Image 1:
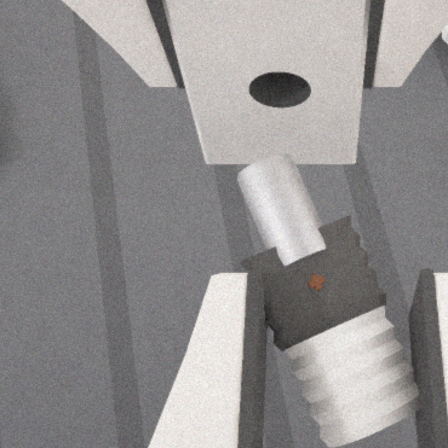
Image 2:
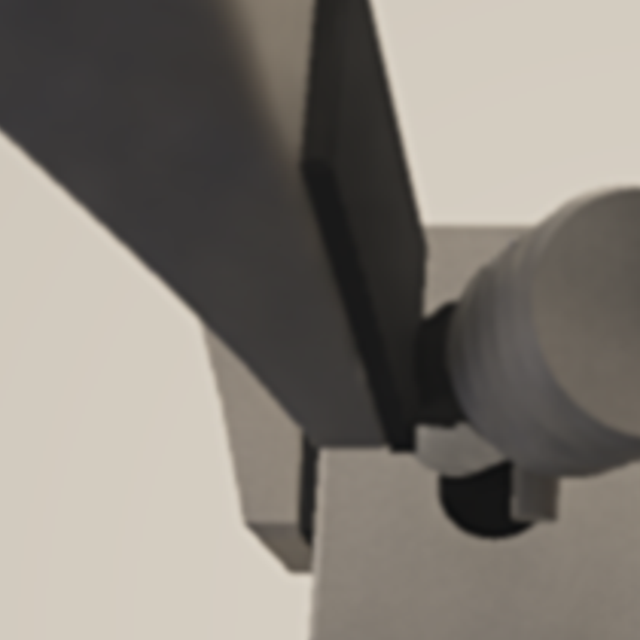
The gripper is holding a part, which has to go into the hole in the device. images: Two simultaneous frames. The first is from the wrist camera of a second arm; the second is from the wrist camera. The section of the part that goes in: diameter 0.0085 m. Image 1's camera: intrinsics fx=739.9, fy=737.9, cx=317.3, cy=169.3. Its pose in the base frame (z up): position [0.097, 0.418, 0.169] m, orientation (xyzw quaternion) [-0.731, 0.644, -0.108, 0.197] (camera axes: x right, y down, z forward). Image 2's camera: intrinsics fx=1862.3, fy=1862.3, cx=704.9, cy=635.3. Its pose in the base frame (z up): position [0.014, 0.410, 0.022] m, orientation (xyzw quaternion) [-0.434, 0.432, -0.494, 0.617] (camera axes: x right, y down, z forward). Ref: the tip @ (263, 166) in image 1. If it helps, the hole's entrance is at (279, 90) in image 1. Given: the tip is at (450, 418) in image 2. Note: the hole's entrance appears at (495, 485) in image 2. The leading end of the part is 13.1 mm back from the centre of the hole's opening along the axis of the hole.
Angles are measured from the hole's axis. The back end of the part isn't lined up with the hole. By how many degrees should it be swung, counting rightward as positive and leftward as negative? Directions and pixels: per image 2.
-18.7°
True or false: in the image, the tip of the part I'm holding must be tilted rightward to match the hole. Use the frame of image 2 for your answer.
True
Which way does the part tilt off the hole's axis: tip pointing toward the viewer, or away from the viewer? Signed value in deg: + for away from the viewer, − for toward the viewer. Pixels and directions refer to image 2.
21.4
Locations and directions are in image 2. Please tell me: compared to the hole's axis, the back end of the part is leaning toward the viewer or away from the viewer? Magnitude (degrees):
toward, 21.4°
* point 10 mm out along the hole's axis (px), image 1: (278, 146)
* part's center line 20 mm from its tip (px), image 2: (540, 371)
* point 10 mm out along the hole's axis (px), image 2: (482, 433)
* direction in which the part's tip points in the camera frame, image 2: [-0.41, 0.04, 0.91]
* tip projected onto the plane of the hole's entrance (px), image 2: (470, 487)
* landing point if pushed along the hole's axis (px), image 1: (266, 91)
